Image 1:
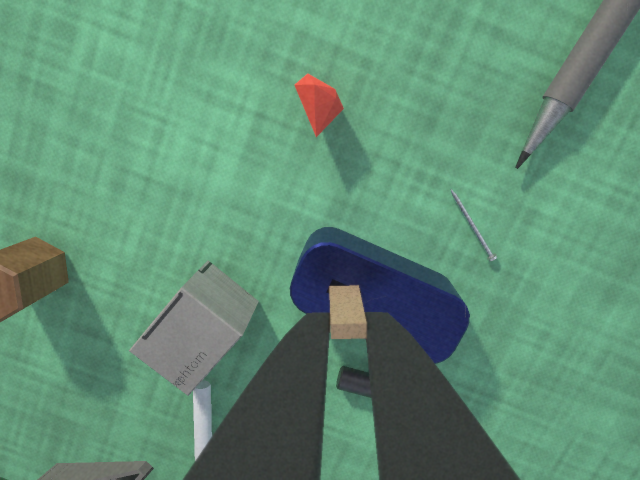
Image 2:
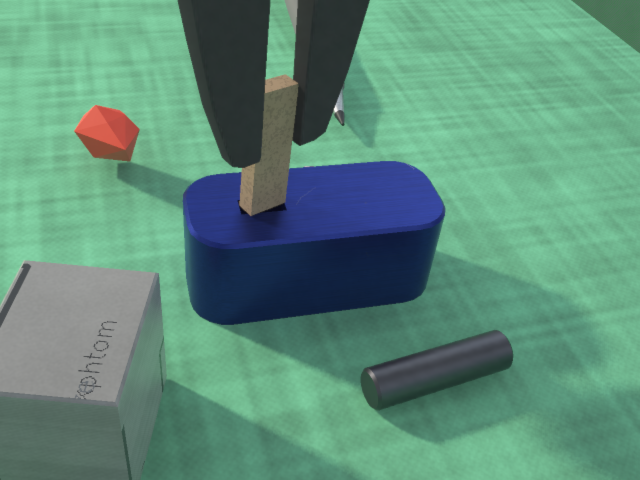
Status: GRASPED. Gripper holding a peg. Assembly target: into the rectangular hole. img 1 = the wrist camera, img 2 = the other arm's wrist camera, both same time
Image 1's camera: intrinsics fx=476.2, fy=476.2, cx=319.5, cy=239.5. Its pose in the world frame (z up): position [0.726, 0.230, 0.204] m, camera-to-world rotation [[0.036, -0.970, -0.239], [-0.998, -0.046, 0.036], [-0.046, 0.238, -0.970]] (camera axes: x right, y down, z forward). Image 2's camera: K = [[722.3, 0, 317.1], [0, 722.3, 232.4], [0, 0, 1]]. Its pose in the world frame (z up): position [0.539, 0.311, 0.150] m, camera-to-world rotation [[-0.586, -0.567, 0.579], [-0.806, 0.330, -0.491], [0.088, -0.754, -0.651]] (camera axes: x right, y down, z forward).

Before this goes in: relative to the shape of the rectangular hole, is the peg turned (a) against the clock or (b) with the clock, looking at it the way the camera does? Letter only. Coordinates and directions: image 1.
a
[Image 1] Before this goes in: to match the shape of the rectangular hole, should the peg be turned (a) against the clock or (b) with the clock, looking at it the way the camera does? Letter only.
b
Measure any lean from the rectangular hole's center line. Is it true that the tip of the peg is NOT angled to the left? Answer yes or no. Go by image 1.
no
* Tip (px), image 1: (344, 292)
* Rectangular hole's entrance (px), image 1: (343, 291)
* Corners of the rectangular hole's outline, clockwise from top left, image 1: (332, 278), (361, 291), (354, 304), (326, 292)
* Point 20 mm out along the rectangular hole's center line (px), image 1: (343, 311)
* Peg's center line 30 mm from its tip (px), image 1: (347, 324)
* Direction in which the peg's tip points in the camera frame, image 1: [0.01, -0.24, 0.97]
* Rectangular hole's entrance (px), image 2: (262, 205)
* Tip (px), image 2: (262, 203)
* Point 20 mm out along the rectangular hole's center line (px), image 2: (265, 142)
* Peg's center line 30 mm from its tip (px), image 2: (271, 104)
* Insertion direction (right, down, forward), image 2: [-0.09, 0.75, 0.65]
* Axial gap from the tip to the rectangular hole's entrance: 0.4 mm
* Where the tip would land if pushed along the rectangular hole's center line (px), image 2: (262, 204)
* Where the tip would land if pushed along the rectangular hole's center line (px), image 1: (344, 291)
